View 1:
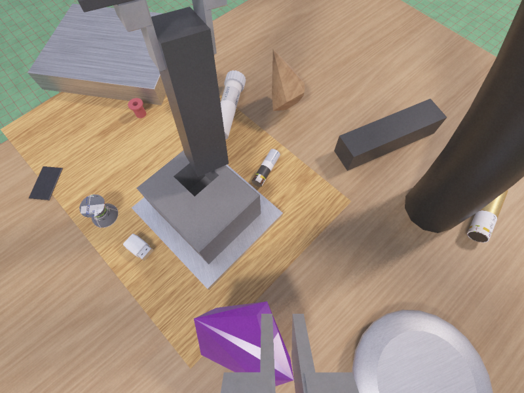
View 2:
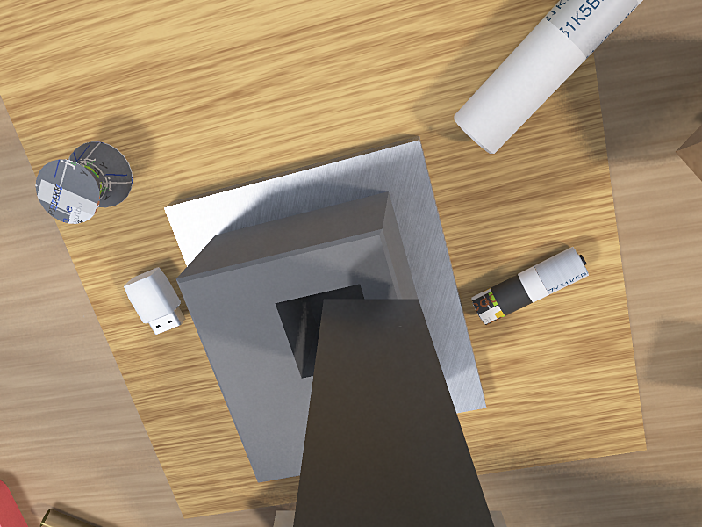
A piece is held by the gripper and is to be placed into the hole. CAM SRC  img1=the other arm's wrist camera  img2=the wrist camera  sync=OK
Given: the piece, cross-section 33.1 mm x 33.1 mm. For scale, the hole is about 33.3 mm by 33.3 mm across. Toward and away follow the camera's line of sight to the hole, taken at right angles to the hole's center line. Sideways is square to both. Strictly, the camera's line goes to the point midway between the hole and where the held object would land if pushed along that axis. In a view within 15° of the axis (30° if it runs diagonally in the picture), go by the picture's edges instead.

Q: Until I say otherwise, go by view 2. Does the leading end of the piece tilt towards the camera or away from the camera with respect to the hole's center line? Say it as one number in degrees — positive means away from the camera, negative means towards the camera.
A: 8.2

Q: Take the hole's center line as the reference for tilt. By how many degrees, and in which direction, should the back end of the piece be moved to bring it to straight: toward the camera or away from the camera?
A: 8.2°, away from the camera

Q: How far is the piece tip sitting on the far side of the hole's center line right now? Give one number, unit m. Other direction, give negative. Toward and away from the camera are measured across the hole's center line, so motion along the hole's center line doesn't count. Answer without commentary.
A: -0.0067

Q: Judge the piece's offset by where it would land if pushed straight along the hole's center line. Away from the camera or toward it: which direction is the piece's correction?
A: Away from the camera.

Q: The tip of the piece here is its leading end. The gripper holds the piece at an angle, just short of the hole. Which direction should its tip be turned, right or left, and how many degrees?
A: Right, 4.1 degrees

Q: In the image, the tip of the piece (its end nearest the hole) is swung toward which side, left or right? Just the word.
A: left

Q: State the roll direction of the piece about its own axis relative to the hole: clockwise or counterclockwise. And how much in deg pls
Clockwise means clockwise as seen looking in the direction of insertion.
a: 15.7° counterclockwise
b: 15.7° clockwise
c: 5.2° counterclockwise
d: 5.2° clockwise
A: b

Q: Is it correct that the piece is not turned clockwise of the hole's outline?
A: No

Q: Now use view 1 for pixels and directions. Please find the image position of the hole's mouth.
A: (196, 175)

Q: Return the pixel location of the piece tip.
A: (206, 159)

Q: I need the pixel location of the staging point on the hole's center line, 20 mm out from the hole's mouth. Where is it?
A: (191, 166)

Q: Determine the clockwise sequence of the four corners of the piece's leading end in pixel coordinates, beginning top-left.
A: (184, 154), (214, 142), (228, 163), (198, 177)

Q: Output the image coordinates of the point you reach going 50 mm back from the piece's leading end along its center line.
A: (198, 121)

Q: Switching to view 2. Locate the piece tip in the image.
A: (370, 343)

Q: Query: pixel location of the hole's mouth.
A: (329, 332)

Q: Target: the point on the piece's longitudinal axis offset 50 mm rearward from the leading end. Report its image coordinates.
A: (375, 407)

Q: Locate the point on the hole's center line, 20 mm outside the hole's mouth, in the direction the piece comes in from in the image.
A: (322, 358)

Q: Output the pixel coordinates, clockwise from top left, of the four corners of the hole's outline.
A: (275, 303), (359, 283), (383, 361), (301, 378)

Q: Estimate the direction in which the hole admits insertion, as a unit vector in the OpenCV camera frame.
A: [0.10, -0.36, 0.93]

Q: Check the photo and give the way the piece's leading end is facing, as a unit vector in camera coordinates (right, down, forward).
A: [0.00, -0.24, 0.97]

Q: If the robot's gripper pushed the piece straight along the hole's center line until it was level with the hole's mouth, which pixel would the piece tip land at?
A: (373, 325)

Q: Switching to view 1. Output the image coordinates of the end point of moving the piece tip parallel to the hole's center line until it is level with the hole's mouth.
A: (209, 166)

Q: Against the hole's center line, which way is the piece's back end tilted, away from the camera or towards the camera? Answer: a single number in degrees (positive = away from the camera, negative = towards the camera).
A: 7.9

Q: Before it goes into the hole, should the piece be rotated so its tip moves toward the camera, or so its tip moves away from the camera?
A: It should be rotated so its tip moves away from the camera.

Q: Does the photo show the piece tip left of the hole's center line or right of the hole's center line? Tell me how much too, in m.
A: Right, 0.0159 m

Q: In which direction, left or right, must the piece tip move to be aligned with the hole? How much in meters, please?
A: Left, 0.0159 m
